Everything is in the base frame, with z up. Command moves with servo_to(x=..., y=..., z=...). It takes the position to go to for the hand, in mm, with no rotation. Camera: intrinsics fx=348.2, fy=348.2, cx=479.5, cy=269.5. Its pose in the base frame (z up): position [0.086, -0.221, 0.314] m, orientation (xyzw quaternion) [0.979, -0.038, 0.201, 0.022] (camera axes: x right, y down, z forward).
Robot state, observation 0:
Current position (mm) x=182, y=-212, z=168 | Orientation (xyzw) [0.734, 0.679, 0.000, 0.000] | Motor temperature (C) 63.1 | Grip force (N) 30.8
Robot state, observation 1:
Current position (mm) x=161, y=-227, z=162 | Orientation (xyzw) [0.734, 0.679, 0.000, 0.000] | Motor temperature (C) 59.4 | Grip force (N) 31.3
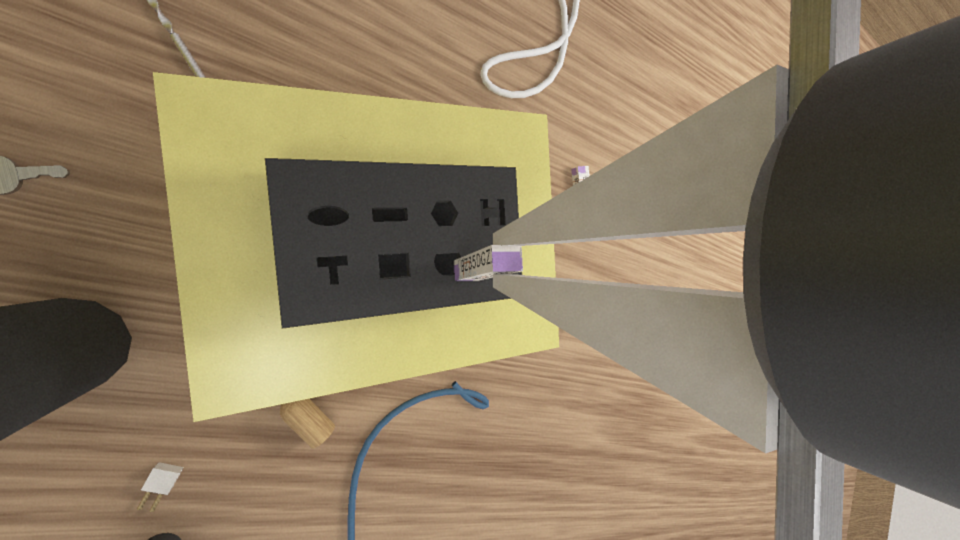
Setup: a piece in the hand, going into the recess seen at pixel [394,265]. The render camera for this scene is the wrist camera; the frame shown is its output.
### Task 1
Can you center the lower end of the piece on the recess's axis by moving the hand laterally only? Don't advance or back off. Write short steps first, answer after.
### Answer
Now at x=161, y=-227, z=162
Move by x=-41, y=6, z=0
x: 161 - 41 = 120
y: -227 + 6 = -221
z: 162 + 0 = 162
Answer: servo_to(x=120, y=-221, z=162)

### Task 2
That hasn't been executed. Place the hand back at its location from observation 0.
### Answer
servo_to(x=182, y=-212, z=168)

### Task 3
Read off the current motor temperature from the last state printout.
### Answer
59.4 C
